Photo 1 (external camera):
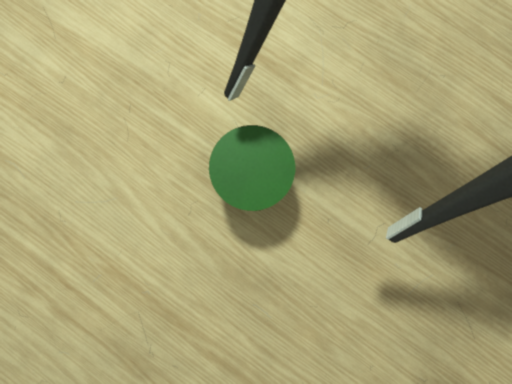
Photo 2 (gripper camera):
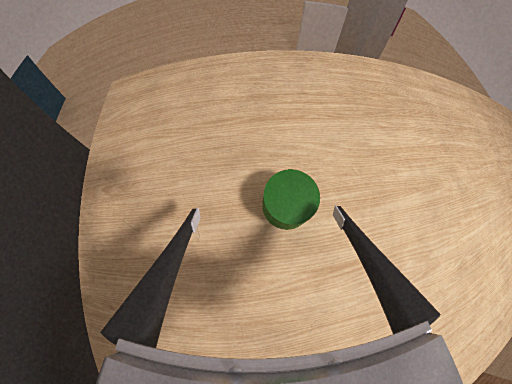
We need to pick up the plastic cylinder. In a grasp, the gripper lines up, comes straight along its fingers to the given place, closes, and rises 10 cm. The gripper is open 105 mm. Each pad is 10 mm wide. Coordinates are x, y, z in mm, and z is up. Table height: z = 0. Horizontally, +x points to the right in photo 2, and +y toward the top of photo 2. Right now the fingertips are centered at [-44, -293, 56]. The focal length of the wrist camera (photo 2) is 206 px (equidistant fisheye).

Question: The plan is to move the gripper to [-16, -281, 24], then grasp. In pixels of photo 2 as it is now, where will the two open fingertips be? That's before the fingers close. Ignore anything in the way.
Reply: [238, 207] and [346, 204]

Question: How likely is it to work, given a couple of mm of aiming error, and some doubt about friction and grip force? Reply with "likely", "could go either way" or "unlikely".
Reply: likely
